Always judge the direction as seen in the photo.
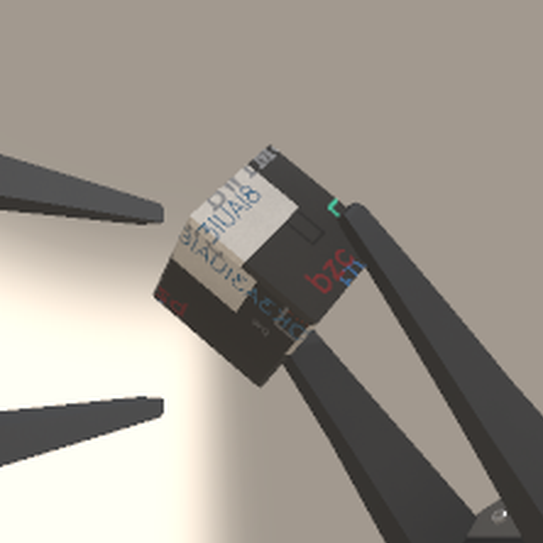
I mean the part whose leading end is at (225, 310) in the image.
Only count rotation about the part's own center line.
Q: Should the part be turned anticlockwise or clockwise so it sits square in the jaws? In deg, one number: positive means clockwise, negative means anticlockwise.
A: +22
